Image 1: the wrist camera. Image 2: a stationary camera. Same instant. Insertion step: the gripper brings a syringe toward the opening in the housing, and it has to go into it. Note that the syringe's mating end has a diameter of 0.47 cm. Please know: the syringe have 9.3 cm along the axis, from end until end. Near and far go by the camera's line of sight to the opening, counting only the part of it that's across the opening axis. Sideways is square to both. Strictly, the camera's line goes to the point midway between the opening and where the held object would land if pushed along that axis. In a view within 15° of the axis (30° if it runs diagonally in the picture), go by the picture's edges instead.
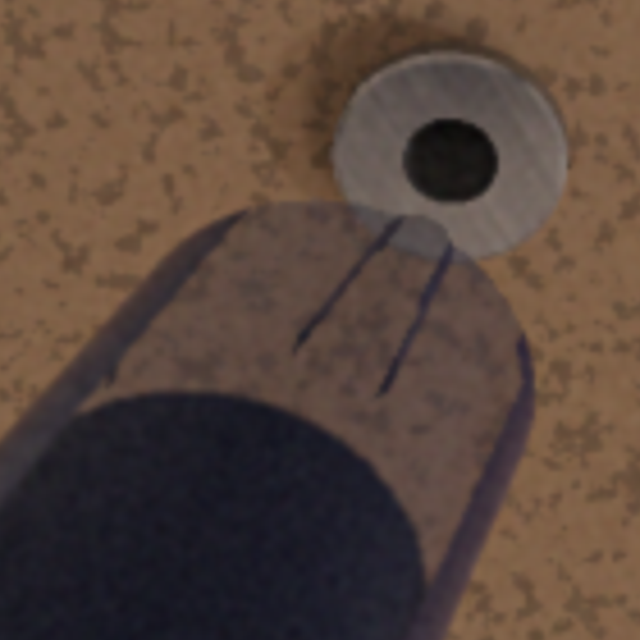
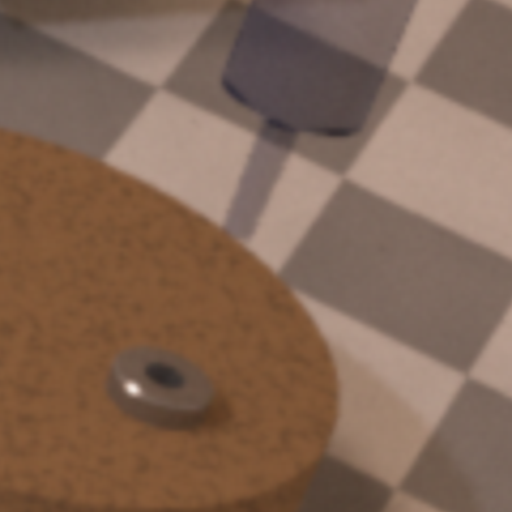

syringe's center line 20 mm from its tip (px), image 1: [322, 396]
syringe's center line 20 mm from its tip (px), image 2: [296, 91]
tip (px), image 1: [416, 248]

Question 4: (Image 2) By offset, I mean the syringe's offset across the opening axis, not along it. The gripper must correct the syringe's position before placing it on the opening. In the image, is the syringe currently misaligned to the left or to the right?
To the right

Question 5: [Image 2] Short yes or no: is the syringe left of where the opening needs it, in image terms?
No
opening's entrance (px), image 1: [450, 161]
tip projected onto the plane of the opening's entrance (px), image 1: [448, 143]

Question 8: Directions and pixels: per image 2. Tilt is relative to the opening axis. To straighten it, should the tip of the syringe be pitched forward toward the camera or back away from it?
The tip should be pitched back away from the camera.

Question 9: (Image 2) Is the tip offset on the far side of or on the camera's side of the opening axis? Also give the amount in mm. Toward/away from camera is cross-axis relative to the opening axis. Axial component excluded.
camera's side, 0.4 mm
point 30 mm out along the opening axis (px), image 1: [406, 306]
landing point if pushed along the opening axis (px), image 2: [172, 380]
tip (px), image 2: [236, 233]
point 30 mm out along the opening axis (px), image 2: [248, 183]
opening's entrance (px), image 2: [165, 375]

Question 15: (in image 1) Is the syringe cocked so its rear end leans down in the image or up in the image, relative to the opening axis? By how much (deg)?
down, 3.3°

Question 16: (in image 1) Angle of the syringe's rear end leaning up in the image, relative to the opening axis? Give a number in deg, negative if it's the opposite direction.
-3.3
